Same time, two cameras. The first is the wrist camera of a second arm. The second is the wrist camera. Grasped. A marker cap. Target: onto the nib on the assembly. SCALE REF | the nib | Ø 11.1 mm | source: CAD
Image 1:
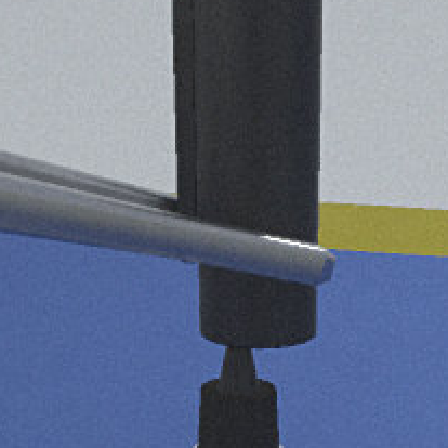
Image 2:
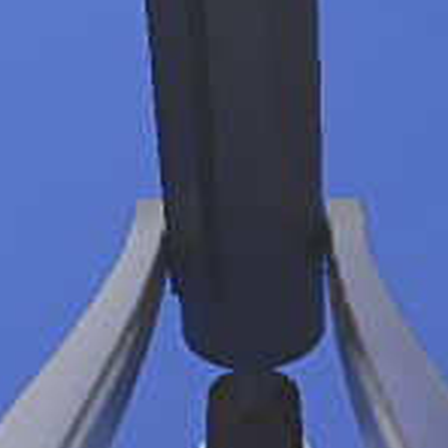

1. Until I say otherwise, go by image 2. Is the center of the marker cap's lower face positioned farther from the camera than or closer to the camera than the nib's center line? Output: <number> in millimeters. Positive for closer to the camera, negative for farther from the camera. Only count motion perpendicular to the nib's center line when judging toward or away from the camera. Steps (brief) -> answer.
Image 2: lower end at (253, 327), nib at (253, 354)
Image 1: lower end at (258, 334), nib at (238, 347)
Let g be the gap along the axis, d the offset away from image 2's camera, and s the offset to the right in image 2
s ≈ 0.1 mm
In image 2 it looks 2.9 mm out along the axis: 0.78 g + 0.63 d = 2.9
In image 1 it looks 2.6 mm across the axis (right is positive): 0.94 d + 0.33 s = 2.6
Solving: g = 1.5 mm, d = 2.7 mm
Answer: -2.7

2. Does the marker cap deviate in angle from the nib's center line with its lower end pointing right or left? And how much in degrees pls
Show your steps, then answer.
Lower end at (253, 327)
30 mm back along its center line: (239, 75)
If it were straight, that would be at (250, 76)
The difference has a component of 11.2 px left
At about 10.54 px/mm, that's 11.2 / 10.54 = 1.1 mm
Its top leans asin(1.1 / 30) = 2° that way, so its lower end points right
Answer: 2 deg right
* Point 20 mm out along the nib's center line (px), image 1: (238, 191)
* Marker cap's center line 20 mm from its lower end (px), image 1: (258, 177)
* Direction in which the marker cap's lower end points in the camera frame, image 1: [-0.03, 0.93, 0.36]
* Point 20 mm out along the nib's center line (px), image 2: (251, 194)
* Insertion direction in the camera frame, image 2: [0.00, 0.89, 0.46]
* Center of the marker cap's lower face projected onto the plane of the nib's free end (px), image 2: (253, 339)
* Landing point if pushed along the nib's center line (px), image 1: (258, 345)
